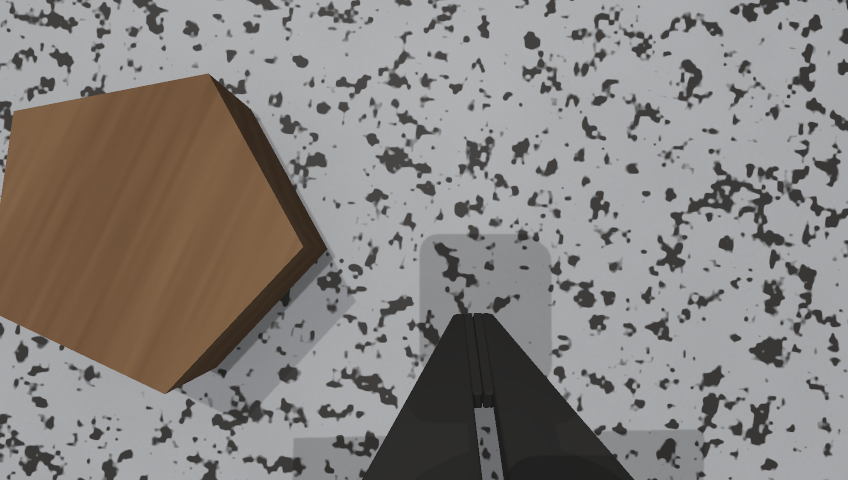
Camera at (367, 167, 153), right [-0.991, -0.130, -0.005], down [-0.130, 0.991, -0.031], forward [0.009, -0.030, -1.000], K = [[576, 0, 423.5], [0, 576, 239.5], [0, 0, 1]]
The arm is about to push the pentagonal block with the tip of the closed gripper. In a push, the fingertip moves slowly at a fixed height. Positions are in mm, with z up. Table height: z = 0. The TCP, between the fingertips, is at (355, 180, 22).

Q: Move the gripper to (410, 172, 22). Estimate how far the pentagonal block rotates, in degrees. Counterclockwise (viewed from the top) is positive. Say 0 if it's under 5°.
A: 0

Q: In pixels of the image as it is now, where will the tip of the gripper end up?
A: (238, 254)

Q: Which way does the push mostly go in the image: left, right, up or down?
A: left
